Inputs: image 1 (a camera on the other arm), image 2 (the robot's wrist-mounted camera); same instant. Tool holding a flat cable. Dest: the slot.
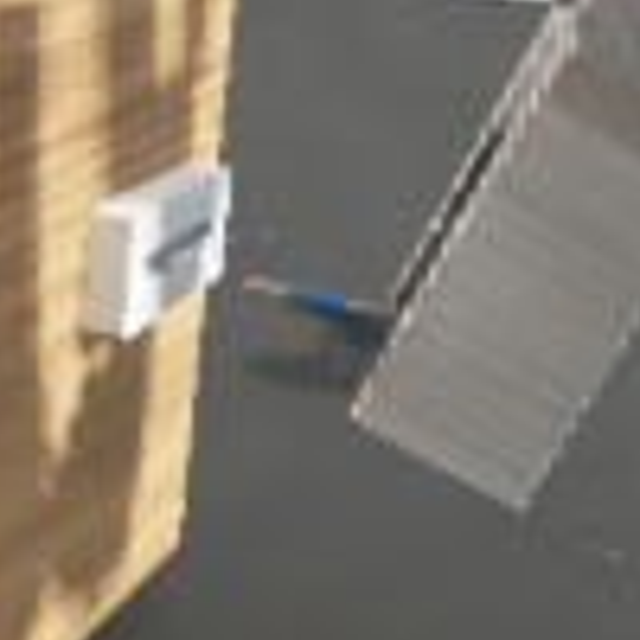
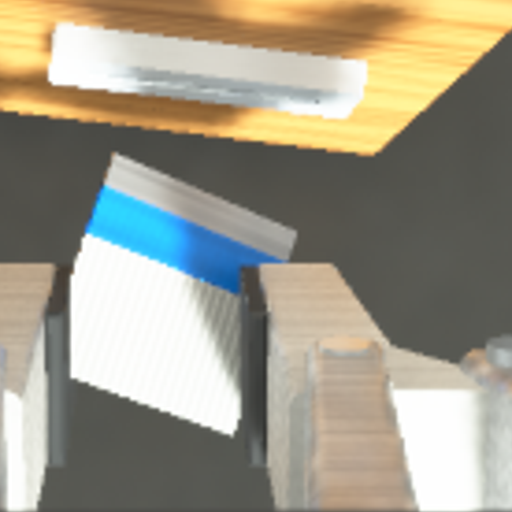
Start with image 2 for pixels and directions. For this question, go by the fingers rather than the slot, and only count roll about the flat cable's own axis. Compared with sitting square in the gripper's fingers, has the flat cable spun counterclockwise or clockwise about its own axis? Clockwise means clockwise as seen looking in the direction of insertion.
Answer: Clockwise
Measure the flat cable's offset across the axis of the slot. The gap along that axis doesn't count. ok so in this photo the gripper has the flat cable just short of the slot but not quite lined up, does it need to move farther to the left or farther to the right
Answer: farther to the left
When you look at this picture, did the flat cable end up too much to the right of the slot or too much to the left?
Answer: right
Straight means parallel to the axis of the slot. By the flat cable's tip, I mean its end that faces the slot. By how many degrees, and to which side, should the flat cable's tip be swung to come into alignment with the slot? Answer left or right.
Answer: 12 degrees, left
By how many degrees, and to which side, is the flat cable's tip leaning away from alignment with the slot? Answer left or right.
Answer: 12 degrees, right
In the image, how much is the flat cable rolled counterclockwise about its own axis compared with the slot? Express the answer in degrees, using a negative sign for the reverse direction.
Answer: -20
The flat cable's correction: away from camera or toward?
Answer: Toward the camera.
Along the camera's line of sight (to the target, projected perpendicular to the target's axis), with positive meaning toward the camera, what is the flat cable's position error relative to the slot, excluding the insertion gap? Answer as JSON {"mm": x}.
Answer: {"mm": -5.0}
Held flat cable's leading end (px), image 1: (296, 311)
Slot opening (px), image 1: (180, 247)
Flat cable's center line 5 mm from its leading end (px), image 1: (343, 322)
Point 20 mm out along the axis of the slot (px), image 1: (384, 280)
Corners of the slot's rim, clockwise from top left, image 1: (144, 259), (215, 217), (213, 237), (142, 281)
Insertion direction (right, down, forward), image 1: [-0.98, -0.17, 0.11]
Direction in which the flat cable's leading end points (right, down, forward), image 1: [-0.92, -0.24, 0.30]
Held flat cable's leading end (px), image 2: (207, 193)
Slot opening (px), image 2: (203, 88)
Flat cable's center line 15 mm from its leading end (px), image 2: (168, 312)
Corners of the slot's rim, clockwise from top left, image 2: (89, 72), (318, 100), (314, 104), (89, 77)
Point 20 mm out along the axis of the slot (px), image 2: (187, 256)
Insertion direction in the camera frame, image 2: [0.10, -0.98, 0.19]
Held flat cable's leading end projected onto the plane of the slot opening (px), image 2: (216, 101)
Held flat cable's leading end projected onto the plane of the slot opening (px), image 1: (181, 293)
